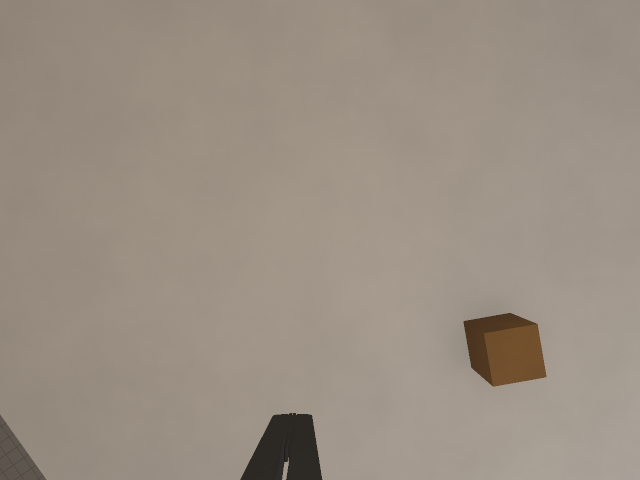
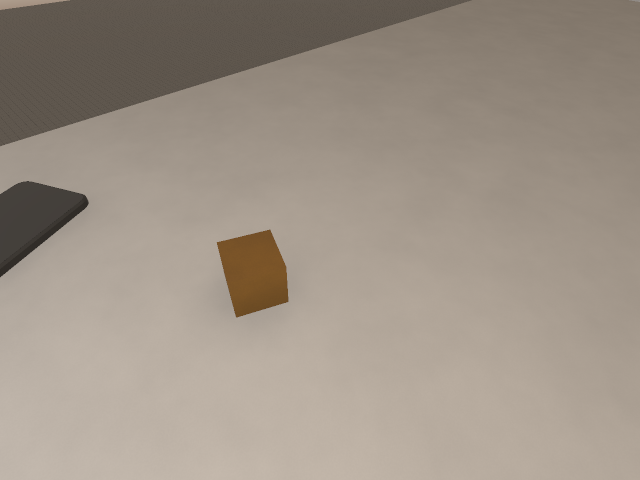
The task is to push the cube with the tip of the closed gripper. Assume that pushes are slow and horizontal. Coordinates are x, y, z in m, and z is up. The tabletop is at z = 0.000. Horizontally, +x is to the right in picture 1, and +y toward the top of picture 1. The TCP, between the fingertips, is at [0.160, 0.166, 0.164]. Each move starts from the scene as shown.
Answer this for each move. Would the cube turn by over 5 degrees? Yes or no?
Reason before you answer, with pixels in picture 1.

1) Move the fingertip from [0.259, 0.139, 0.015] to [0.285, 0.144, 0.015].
Center of mass: [502, 347]
Path: [444, 356] to [481, 349]
The line of the push goes through the center of mass.
That leaves almost no lever to turn it.
Answer: No

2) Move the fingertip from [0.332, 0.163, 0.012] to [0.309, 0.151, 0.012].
Center of mass: [502, 347]
Path: [543, 321] to [511, 337]
The line of the push goes through the center of mass.
That leaves almost no lever to turn it.
Answer: No
